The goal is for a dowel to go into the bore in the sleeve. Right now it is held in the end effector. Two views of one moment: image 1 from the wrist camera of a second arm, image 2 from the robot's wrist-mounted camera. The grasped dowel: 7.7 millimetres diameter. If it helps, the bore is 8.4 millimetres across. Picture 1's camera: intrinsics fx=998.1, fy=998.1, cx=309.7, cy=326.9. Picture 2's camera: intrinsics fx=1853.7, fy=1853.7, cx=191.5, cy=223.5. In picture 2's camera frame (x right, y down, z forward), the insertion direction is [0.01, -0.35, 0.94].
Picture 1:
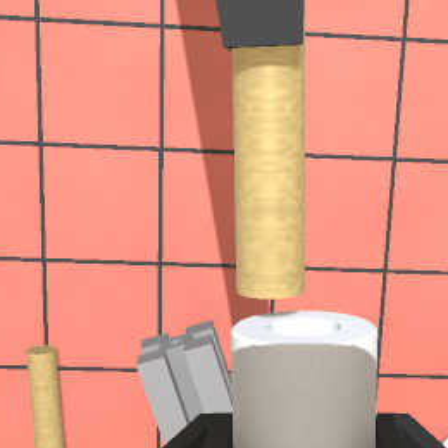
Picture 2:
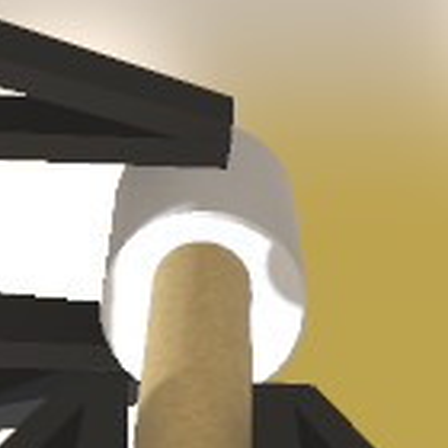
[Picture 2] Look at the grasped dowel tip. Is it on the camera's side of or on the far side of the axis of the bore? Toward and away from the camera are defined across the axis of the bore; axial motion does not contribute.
Camera's side
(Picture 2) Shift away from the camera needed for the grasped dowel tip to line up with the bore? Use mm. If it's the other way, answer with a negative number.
3.8
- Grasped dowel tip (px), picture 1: [270, 291]
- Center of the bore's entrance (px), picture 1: [304, 326]
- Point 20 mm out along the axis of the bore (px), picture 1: [304, 149]
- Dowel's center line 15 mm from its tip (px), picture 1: [269, 156]
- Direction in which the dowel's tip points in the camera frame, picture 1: [0.00, 0.97, 0.26]
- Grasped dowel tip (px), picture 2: [201, 287]
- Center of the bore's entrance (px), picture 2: [203, 310]
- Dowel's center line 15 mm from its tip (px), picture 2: [197, 369]
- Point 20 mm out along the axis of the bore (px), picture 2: [202, 422]
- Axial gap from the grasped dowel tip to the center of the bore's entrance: 4.2 mm
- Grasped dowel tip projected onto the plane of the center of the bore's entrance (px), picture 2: [201, 266]
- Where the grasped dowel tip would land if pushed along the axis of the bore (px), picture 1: [271, 327]
